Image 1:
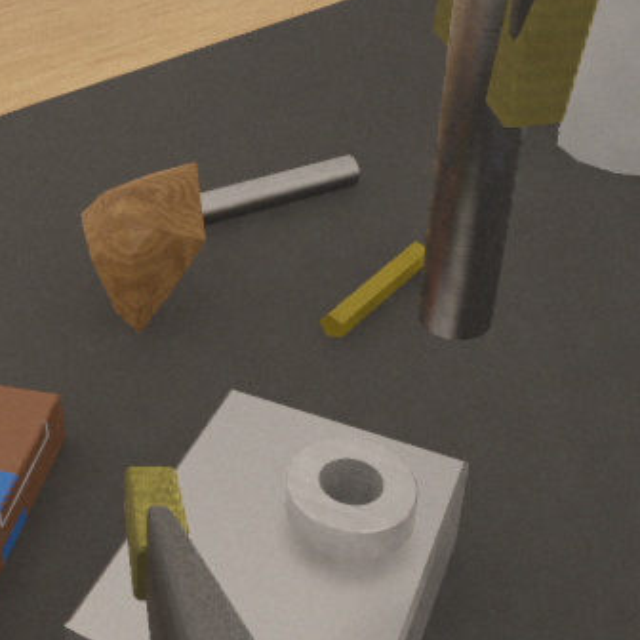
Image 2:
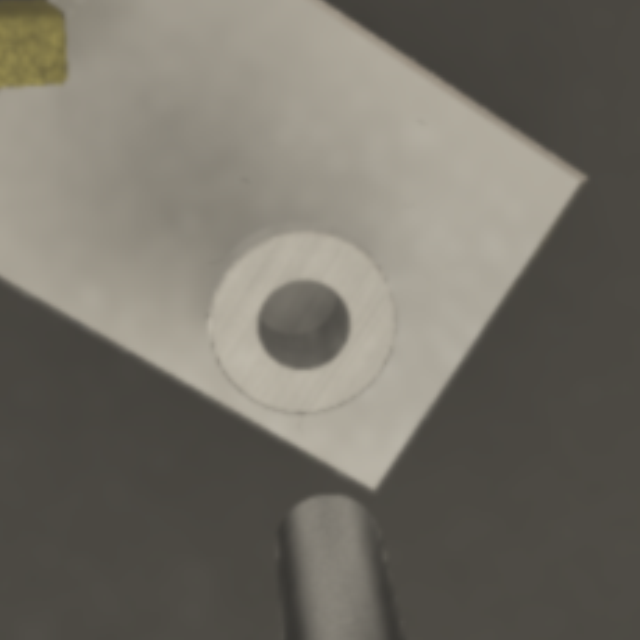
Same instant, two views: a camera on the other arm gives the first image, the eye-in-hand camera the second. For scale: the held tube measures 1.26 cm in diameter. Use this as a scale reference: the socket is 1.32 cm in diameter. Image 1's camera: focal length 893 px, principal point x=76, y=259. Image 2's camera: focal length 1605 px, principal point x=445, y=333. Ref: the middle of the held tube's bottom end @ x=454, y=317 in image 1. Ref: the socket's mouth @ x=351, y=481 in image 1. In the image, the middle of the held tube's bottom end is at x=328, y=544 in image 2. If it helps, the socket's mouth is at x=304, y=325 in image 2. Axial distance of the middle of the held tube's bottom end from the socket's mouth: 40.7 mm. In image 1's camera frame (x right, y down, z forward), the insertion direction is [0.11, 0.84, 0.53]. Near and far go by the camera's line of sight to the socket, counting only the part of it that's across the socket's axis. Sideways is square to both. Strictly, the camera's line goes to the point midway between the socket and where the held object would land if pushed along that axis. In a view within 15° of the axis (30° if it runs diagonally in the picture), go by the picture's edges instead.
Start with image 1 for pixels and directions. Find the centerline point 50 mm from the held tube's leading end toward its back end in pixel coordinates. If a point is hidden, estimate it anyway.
x=490, y=59
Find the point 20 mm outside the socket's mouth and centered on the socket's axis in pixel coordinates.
x=356, y=409
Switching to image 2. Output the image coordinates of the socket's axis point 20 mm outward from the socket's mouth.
x=315, y=364
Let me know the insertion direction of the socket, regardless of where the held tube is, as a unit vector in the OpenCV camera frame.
[-0.16, -0.26, 0.95]
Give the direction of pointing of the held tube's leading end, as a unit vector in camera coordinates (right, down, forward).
[-0.13, -0.24, 0.96]
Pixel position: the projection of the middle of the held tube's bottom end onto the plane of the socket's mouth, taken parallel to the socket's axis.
x=302, y=435
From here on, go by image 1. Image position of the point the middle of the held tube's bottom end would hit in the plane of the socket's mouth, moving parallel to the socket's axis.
x=430, y=476
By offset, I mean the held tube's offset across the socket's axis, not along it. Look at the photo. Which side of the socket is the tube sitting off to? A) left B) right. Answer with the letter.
B
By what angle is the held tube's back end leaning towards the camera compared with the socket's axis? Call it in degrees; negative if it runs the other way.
+2
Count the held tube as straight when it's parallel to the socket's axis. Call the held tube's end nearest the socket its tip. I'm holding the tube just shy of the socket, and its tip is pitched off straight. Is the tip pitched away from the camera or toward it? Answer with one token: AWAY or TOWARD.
AWAY
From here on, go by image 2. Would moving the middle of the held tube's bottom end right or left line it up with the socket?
right
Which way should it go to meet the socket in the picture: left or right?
Right
